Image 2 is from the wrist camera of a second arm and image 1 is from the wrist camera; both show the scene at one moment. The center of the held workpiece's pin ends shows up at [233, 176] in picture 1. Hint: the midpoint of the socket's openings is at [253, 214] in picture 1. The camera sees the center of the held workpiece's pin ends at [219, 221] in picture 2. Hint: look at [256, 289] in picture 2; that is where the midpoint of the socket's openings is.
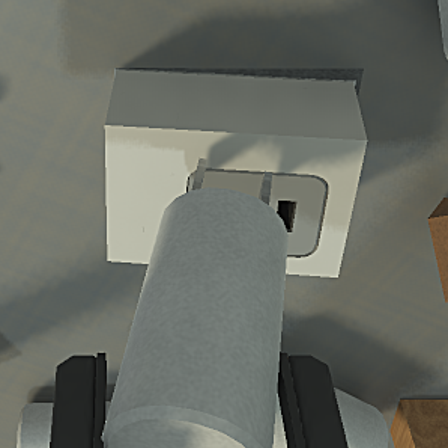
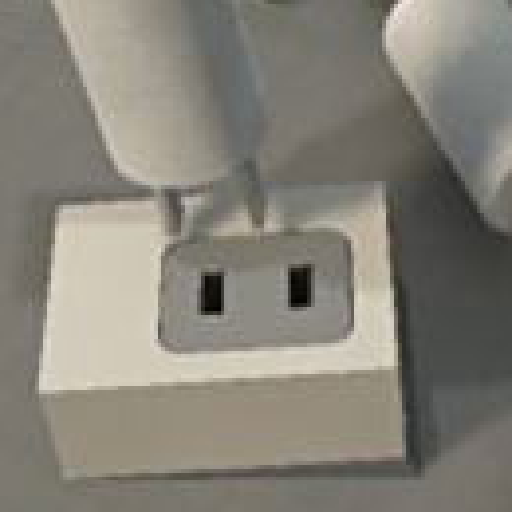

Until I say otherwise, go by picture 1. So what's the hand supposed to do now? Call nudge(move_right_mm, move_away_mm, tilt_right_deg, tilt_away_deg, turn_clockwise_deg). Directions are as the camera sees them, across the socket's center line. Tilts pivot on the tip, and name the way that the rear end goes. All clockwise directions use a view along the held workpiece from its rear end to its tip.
nudge(3.9, 12.1, 6, 2, -5)
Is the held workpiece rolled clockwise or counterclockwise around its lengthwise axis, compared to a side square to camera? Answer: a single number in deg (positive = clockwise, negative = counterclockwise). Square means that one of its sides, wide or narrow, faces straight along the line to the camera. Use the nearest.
2
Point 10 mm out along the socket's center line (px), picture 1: [255, 249]
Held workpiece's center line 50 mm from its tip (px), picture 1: [197, 387]
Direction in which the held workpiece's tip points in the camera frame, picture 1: [0.21, -0.55, 0.81]
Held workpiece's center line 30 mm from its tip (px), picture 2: [167, 65]
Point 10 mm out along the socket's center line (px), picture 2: [248, 241]
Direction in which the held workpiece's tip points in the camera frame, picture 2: [0.21, 0.67, 0.71]
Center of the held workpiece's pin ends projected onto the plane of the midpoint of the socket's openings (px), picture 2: [221, 234]
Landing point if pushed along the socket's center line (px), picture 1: [233, 168]
